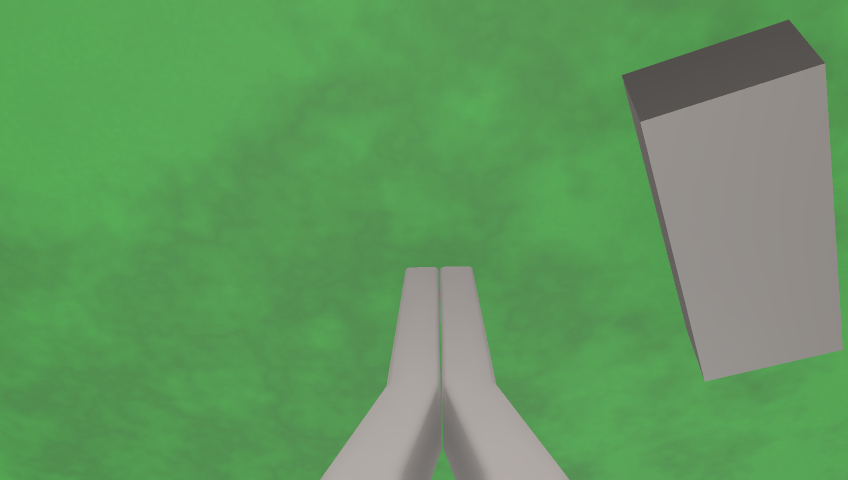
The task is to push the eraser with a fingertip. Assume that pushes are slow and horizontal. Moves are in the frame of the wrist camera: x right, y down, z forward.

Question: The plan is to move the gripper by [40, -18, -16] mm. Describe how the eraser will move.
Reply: It slides, and turns clockwise by about 25° (seen from above).

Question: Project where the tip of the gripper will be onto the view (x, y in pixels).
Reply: [747, 175]

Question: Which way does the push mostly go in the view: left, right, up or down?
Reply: right

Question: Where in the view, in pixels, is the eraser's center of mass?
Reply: [741, 223]

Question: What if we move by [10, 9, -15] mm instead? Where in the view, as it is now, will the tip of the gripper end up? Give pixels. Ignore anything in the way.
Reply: [519, 381]
